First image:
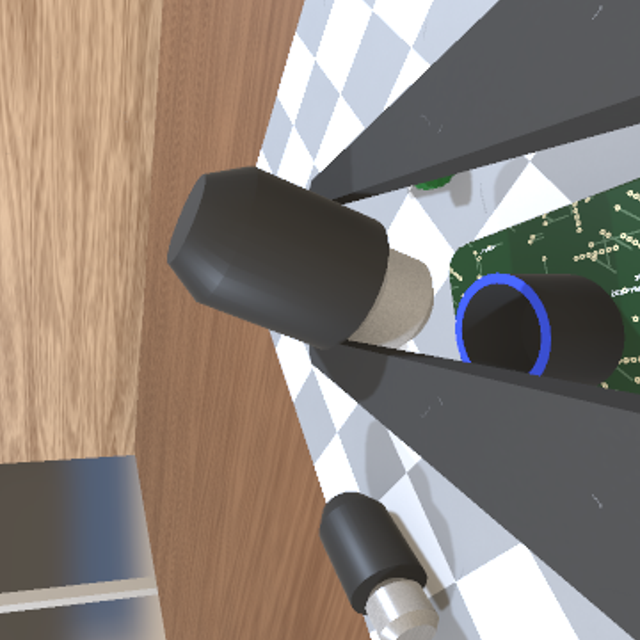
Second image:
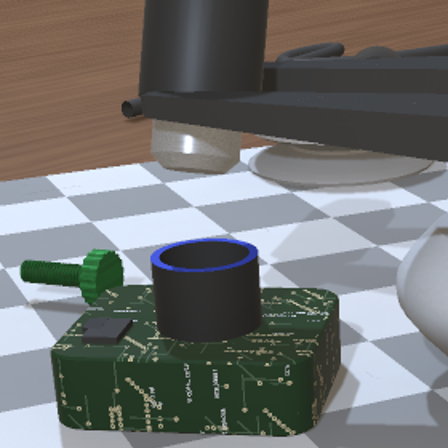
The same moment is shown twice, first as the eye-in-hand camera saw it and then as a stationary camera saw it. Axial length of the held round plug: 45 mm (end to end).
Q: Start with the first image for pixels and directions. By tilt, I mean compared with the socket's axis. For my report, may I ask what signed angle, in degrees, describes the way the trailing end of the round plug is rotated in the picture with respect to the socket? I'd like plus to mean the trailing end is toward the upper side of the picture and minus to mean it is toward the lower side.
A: +21°

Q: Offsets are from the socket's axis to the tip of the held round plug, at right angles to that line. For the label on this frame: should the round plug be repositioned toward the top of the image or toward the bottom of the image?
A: Bottom

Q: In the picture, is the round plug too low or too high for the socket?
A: It's too high in the picture.

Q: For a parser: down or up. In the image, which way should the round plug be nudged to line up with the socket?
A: down

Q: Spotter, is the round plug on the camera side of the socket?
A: No

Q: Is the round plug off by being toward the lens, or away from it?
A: Away from the lens, 3 mm.

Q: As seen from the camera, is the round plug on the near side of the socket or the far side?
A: far
